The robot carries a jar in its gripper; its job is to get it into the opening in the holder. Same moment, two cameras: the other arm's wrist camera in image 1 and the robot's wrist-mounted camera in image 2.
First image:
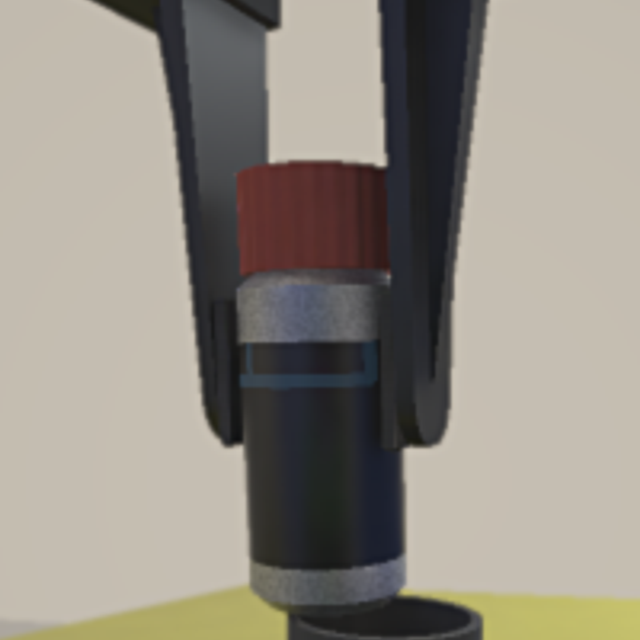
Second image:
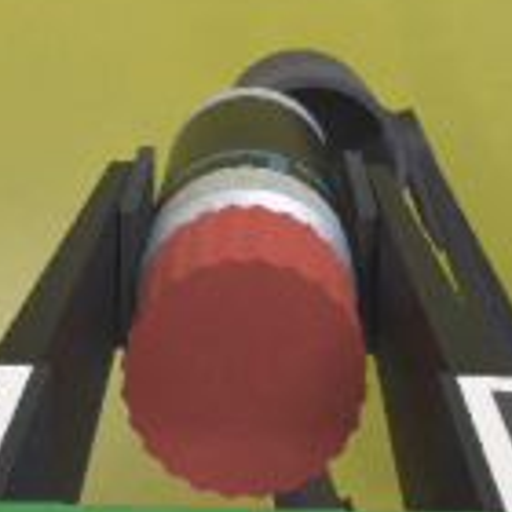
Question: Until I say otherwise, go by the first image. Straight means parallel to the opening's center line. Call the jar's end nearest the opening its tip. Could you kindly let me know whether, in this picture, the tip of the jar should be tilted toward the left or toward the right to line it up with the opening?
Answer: The tip should be tilted toward the left.
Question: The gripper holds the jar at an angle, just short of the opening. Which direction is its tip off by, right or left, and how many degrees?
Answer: Right, 3 degrees
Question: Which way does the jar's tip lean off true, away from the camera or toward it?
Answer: Away
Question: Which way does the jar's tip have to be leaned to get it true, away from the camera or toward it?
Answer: Toward
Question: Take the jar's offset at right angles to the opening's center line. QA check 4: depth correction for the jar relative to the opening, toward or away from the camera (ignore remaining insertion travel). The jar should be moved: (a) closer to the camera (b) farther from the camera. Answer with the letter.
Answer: a
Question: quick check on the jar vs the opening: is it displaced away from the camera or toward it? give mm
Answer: away from the camera, 5 mm
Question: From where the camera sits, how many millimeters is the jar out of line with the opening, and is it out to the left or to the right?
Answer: 7 mm, to the left
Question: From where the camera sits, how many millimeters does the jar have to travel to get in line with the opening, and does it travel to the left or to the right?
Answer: 7 mm, to the right
